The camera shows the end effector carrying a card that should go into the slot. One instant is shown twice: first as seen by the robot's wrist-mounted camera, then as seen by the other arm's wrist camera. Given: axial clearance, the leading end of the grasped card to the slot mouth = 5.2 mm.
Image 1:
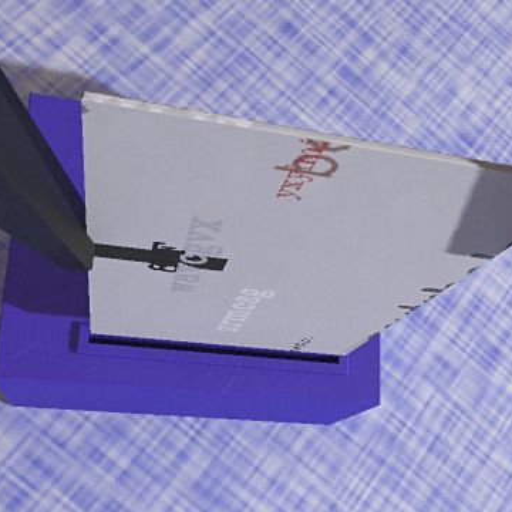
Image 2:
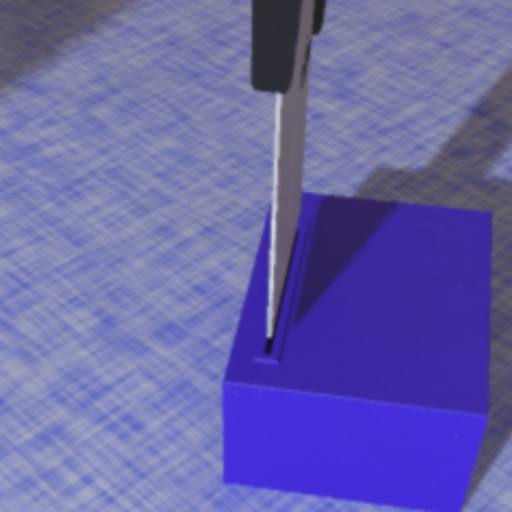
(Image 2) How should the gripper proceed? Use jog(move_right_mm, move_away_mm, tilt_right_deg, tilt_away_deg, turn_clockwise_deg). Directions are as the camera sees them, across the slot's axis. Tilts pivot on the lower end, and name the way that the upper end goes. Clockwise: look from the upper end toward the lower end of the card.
jog(-0.3, 0.0, 0, 0, 0)
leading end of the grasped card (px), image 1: (224, 343)
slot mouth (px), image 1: (220, 349)
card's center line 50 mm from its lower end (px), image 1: (280, 264)
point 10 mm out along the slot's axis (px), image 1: (227, 338)
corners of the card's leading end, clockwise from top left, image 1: (98, 329), (339, 351), (338, 355), (97, 334)
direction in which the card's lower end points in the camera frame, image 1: [-0.28, 0.23, 0.93]
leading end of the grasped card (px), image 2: (285, 269)
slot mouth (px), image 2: (283, 284)
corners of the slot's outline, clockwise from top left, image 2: (293, 224), (300, 225), (271, 353), (263, 352)
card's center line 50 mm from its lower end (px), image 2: (294, 90)
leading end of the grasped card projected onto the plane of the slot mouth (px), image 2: (284, 284)
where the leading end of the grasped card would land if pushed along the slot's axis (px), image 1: (220, 348)
